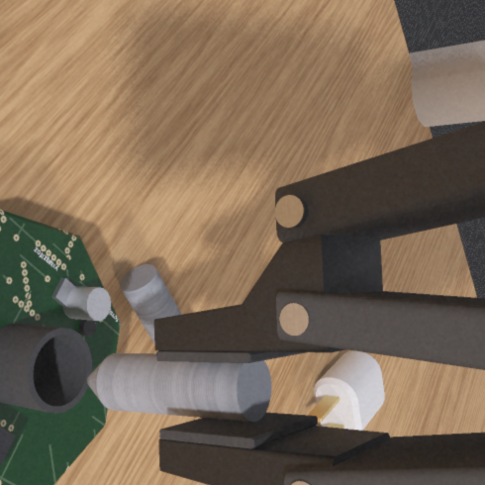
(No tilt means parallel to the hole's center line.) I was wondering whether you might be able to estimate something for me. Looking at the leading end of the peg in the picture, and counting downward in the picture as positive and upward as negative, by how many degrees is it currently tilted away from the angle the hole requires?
+4°
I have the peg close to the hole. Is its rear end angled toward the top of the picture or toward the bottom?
Top
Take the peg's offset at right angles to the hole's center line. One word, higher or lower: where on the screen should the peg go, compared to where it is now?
higher
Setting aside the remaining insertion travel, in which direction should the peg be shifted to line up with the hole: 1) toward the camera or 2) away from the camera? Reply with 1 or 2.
1
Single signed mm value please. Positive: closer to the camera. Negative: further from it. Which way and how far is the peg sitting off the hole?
-3
